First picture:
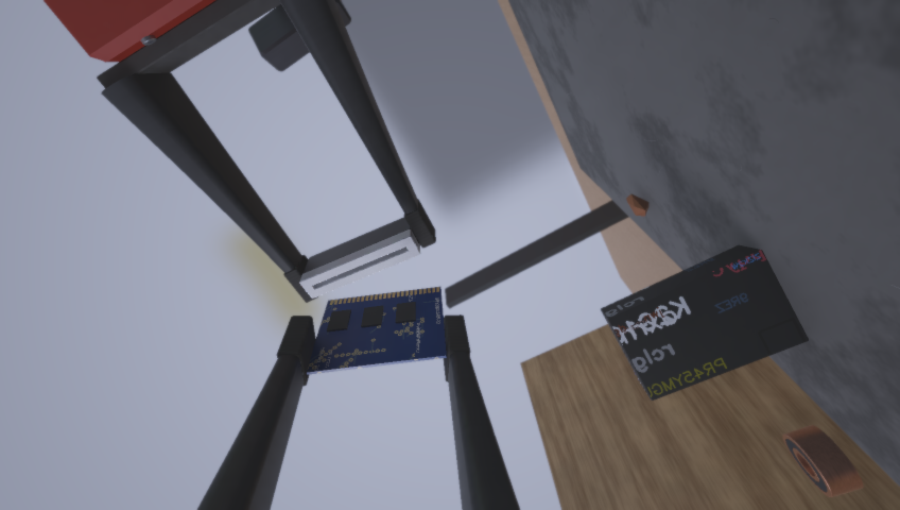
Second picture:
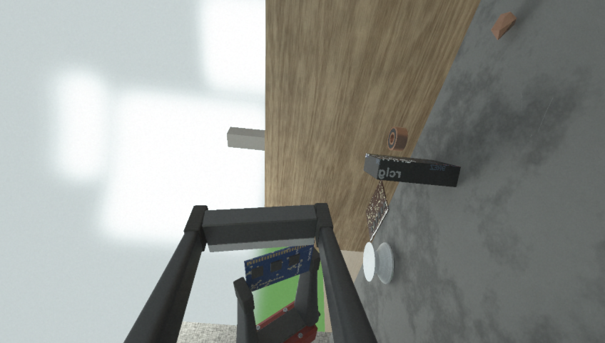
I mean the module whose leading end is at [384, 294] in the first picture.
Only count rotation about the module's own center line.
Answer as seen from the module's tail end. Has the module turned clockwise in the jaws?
No
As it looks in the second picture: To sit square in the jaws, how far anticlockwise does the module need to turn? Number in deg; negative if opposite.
10
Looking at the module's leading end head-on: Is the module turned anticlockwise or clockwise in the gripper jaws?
Clockwise
